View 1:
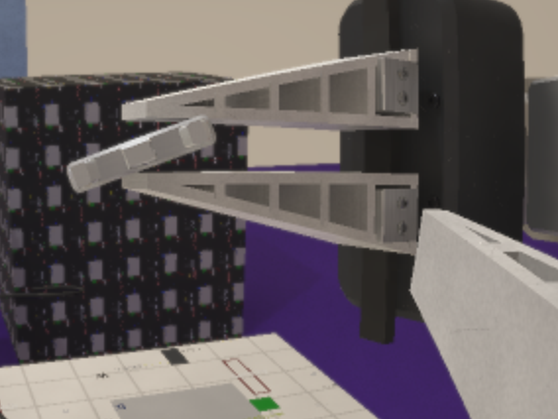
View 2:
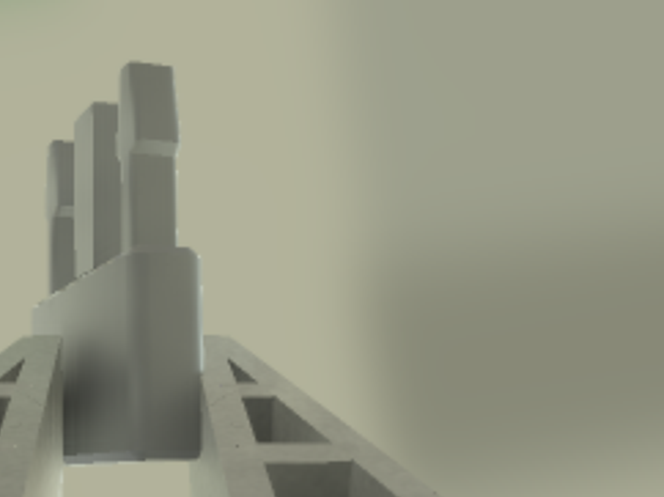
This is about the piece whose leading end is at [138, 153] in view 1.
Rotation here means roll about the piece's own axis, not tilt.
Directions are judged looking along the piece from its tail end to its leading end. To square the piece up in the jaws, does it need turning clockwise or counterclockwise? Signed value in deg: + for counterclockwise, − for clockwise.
20
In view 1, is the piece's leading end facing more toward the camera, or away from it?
toward
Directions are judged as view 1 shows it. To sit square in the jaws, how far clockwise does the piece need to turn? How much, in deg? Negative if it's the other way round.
20
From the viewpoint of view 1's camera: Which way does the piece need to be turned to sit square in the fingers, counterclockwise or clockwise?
clockwise
